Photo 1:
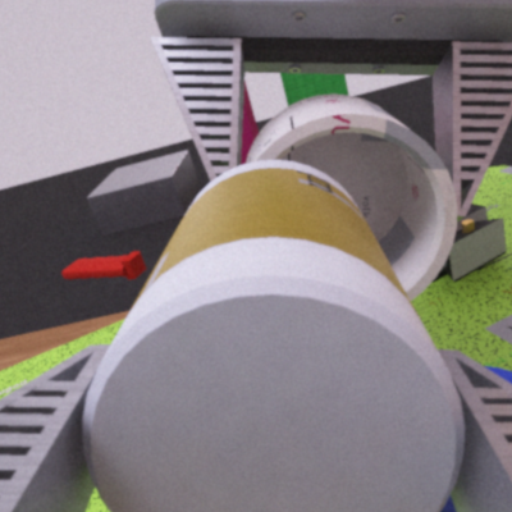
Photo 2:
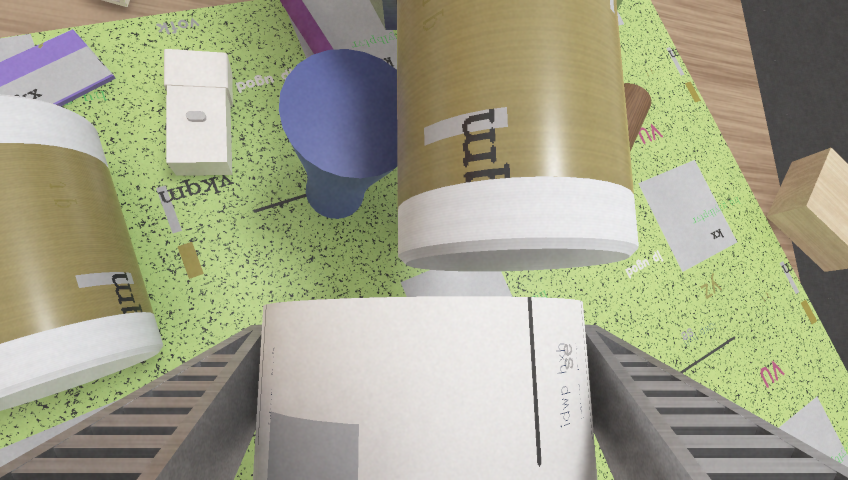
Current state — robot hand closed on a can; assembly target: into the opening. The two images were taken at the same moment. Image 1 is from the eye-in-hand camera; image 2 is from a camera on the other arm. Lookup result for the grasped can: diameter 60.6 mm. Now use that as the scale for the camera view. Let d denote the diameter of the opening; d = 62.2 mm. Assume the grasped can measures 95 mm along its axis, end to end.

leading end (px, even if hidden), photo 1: (273, 253)
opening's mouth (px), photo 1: (344, 227)
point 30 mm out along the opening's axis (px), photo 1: (357, 262)
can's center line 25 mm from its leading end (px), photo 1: (273, 283)
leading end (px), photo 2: (512, 262)
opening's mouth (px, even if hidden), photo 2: (423, 306)
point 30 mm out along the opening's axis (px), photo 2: (421, 190)
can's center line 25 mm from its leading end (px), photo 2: (508, 172)
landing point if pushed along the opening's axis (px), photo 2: (514, 305)
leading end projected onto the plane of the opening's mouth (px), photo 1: (273, 240)
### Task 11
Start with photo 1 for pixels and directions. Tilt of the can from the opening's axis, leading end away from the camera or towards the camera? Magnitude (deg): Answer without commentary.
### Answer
2° away
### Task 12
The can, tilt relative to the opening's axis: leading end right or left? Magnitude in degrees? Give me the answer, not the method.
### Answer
1° left
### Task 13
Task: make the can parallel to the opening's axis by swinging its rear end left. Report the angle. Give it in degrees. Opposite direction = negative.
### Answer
1
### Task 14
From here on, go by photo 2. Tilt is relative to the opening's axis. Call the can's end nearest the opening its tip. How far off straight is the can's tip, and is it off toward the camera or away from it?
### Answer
2°, away from the camera
